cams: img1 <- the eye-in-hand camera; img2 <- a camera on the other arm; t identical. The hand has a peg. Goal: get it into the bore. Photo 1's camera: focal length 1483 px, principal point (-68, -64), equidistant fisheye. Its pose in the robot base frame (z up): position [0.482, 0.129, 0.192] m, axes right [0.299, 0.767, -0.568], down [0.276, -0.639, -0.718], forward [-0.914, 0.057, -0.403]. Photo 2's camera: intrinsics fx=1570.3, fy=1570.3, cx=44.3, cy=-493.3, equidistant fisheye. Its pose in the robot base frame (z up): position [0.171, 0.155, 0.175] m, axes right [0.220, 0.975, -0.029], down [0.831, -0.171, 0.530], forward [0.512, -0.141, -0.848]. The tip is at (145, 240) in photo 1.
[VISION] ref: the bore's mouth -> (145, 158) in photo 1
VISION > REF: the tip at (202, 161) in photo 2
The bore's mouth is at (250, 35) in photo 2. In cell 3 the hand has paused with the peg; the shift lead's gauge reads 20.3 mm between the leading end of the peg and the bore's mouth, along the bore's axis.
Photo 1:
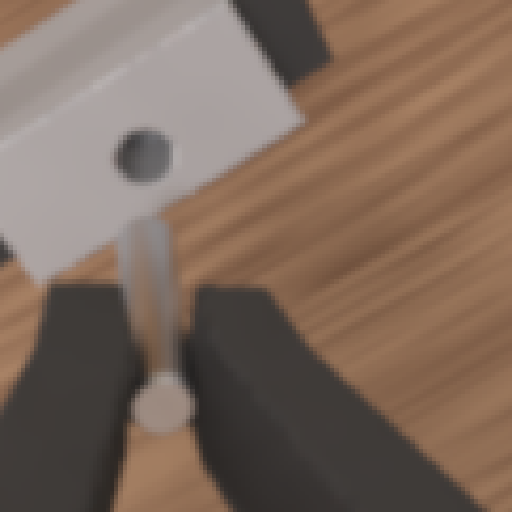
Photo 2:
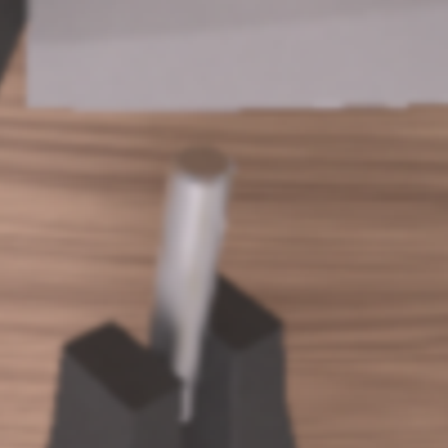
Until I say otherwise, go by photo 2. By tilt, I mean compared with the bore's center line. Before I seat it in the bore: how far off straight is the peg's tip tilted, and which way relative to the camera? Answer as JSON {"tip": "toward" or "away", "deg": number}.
{"tip": "away", "deg": 2}

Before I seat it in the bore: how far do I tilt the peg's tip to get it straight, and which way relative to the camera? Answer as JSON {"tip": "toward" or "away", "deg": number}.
{"tip": "toward", "deg": 2}

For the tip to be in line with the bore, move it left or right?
Right

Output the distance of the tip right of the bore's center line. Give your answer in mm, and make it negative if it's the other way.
-4.0

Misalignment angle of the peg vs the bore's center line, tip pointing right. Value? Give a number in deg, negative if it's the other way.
2

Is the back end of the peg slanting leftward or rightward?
It slants leftward.

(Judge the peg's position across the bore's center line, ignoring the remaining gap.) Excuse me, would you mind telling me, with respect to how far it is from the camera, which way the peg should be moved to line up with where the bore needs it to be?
Nearer the camera

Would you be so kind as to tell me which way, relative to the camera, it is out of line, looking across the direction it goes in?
Away from the camera
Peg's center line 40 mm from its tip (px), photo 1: (161, 389)
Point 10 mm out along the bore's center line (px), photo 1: (152, 184)
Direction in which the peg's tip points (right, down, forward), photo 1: [0.09, -0.21, 0.97]
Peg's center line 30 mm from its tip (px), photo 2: (175, 337)
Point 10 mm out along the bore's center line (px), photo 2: (243, 105)
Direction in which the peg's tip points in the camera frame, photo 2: [0.06, -0.96, -0.26]
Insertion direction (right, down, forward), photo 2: [0.02, -0.96, -0.29]
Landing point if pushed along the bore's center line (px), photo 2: (215, 23)
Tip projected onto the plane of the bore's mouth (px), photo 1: (132, 183)

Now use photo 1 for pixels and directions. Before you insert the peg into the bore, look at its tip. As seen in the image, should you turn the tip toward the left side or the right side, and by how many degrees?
The left side, 3 degrees

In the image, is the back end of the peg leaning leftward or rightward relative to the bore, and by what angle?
Leftward, 3°
